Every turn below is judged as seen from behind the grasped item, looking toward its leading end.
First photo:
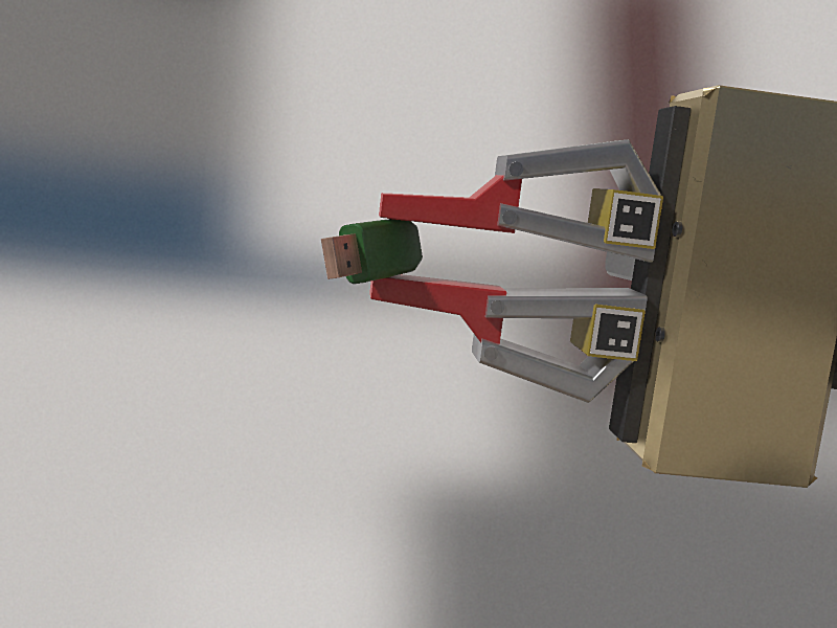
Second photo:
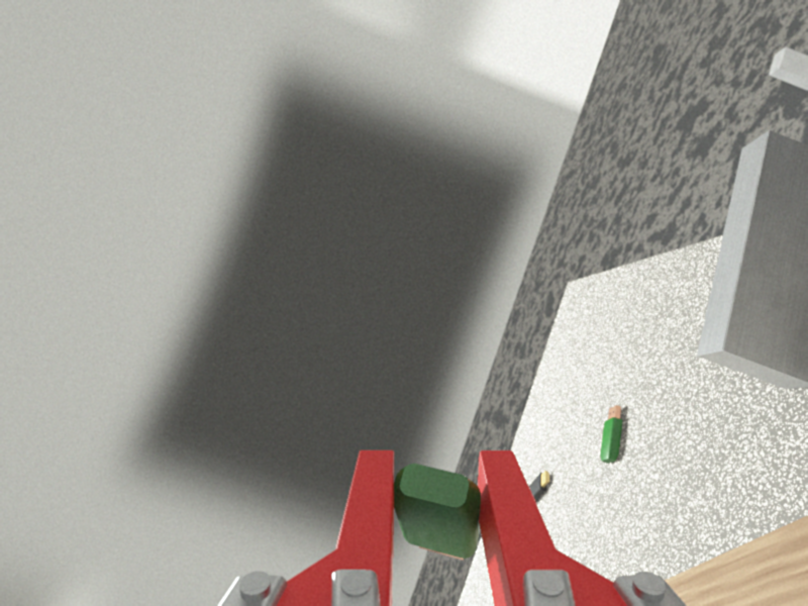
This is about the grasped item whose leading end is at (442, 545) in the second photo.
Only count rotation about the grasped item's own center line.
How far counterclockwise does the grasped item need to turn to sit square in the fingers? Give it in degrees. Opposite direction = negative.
+16
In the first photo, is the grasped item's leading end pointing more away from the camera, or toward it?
toward
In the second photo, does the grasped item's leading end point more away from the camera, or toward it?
away
